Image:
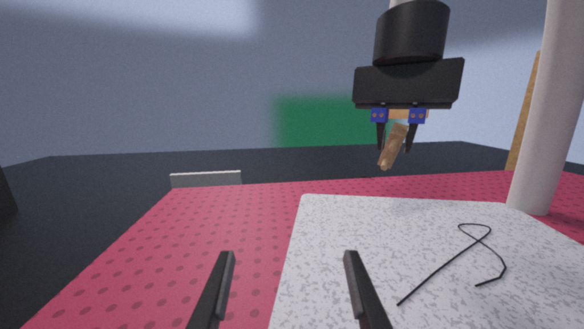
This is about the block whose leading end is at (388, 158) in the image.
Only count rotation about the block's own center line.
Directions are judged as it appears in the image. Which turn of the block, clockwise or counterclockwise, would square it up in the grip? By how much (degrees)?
Counterclockwise, 15.9 degrees
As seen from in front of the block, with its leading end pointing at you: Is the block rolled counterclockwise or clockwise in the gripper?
Clockwise
